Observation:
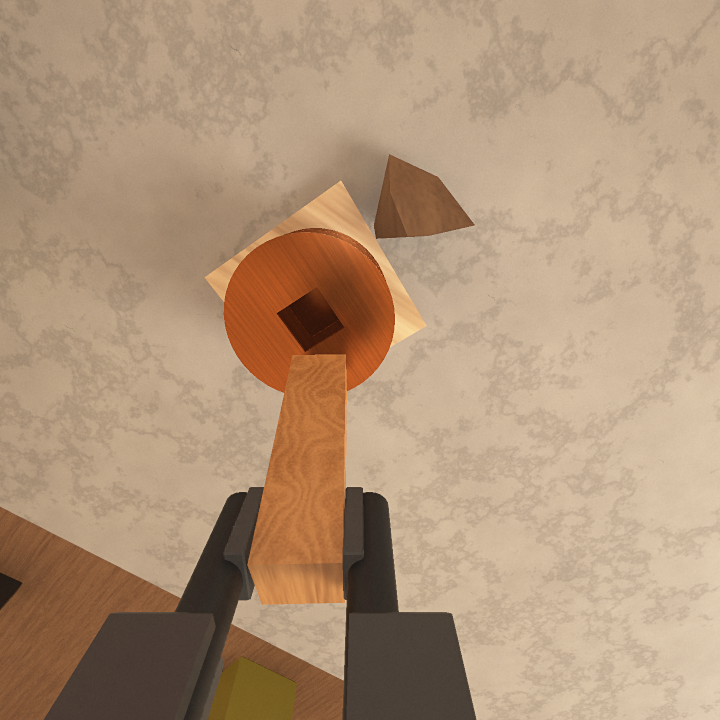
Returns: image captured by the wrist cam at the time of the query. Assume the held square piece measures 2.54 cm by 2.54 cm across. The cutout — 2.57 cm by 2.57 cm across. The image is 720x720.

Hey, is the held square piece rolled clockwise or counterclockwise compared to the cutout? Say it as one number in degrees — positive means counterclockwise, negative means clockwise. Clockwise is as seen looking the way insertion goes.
-32

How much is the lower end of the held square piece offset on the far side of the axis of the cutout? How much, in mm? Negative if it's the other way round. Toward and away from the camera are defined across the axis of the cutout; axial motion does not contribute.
19.1

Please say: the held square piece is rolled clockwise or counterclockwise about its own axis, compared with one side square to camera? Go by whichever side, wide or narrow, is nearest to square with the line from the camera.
Counterclockwise

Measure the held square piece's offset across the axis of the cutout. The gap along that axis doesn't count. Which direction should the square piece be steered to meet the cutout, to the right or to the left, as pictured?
It should be steered to the left.

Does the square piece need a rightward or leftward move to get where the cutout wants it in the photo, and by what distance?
Leftward, 13.1 mm

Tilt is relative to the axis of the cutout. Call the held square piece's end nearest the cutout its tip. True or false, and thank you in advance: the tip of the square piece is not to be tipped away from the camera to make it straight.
False

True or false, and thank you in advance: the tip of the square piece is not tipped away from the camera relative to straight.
True

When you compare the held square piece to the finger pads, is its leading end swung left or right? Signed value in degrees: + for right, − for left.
-1

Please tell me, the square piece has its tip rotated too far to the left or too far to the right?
Too far to the left.

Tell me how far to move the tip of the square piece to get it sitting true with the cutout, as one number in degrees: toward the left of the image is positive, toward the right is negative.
-5°

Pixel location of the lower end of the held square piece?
(320, 375)

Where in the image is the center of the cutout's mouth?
(310, 320)

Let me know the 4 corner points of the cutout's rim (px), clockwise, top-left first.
(276, 313), (316, 286), (344, 327), (305, 352)

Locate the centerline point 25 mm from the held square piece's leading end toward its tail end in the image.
(317, 410)

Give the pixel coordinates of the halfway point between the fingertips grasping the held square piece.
(307, 507)

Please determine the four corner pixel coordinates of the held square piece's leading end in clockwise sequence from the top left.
(292, 354), (345, 354), (346, 394), (297, 395)

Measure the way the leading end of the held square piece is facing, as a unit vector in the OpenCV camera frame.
[-0.02, -0.59, 0.81]

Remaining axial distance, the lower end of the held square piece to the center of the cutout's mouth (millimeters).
20.7 mm

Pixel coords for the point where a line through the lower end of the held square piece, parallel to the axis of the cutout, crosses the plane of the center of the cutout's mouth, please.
(324, 359)

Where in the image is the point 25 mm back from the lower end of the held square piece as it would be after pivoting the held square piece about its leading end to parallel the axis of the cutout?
(315, 399)
